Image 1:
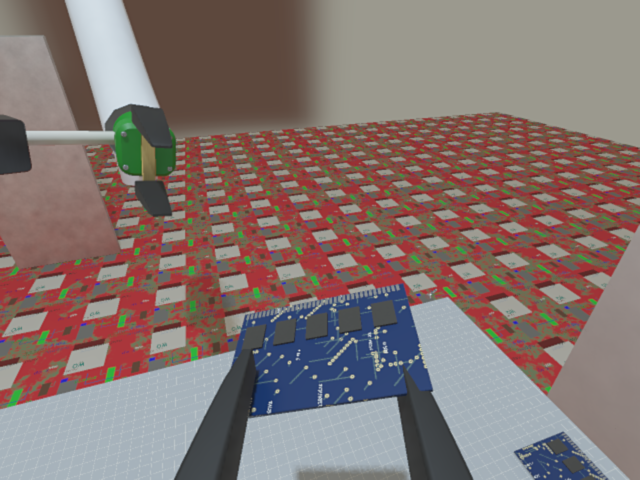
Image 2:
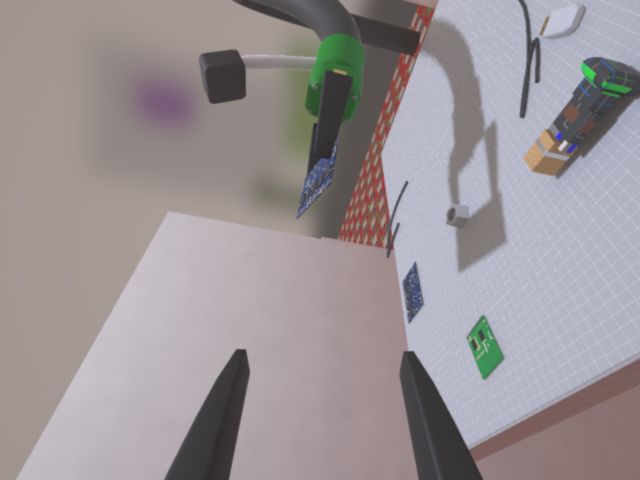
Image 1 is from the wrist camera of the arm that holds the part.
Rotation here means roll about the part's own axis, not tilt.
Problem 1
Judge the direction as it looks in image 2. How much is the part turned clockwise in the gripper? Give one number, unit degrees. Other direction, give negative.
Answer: 16

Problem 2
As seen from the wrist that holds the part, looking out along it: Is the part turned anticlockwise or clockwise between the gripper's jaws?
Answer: Anticlockwise
